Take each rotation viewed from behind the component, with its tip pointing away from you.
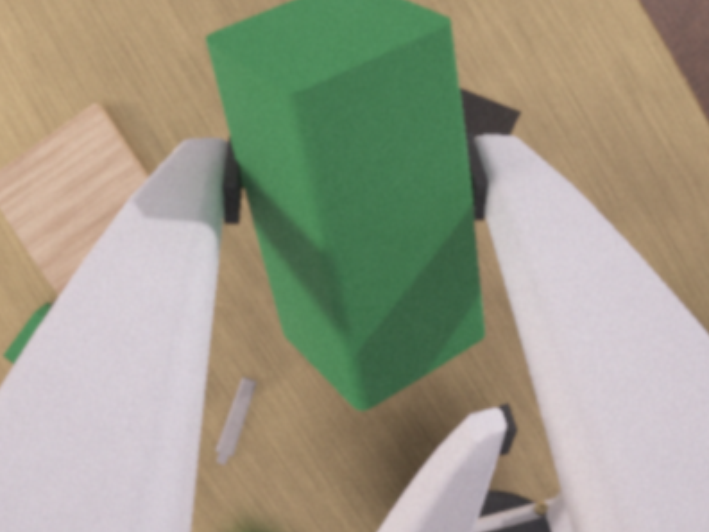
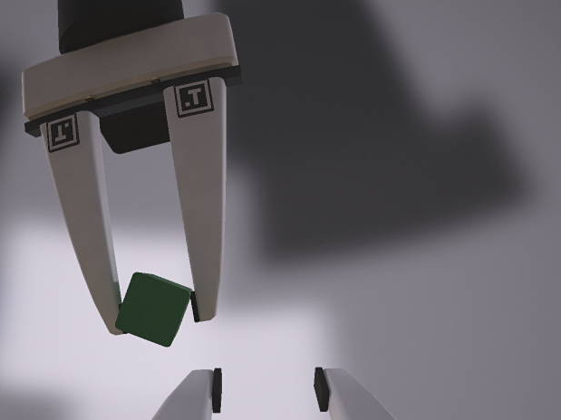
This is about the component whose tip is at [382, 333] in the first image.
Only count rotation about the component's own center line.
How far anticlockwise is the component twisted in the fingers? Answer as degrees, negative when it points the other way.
31
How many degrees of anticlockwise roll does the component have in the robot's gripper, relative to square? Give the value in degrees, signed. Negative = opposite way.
31
